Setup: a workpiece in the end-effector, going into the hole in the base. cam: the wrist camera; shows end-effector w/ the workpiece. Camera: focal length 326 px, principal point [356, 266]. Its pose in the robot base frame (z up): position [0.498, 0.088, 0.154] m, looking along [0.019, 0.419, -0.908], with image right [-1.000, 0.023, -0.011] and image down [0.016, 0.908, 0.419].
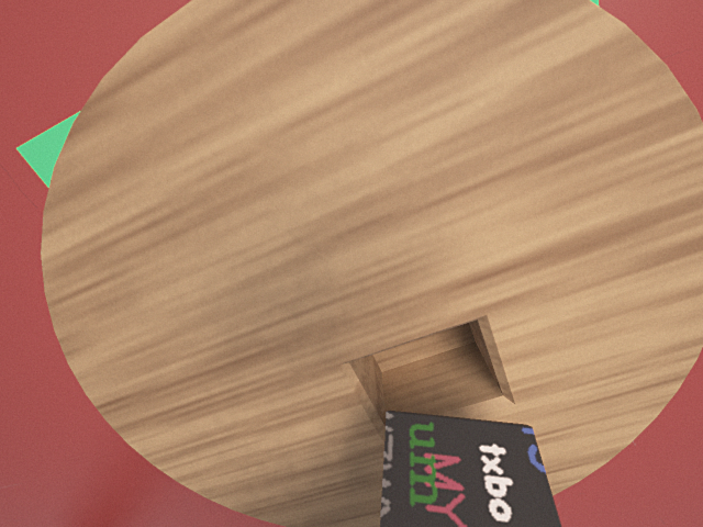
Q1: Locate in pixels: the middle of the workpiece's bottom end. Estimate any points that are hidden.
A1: [449, 440]
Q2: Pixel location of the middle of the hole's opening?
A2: [429, 385]
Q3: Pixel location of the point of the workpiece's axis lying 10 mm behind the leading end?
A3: [453, 488]
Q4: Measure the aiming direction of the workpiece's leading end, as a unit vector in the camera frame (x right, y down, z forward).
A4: [0.13, -0.61, 0.78]
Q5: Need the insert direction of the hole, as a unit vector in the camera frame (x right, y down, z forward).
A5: [0.01, -0.42, 0.91]
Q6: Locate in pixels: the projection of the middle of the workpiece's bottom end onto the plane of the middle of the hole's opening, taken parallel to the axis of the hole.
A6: [440, 406]
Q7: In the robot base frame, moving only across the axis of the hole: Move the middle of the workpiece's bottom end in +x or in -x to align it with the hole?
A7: +x
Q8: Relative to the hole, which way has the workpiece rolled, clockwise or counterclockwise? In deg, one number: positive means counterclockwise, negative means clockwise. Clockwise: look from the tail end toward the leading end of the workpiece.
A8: -23
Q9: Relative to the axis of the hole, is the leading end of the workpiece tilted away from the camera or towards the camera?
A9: Towards
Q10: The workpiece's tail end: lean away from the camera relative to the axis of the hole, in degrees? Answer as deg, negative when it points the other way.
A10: +11
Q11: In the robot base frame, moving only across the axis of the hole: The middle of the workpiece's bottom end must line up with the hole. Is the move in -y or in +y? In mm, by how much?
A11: 7.5 mm -y
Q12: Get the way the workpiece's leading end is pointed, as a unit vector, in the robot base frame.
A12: [-0.12, -0.23, -0.97]
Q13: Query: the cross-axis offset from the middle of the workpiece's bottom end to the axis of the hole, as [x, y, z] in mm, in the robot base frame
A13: [3.3, -7.5, 0.0]
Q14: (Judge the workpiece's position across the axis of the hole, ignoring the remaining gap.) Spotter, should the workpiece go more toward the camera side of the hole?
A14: Yes
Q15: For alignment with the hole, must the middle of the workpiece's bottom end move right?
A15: No
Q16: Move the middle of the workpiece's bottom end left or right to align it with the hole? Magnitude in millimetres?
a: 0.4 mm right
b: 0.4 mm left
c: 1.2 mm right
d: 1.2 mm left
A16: d
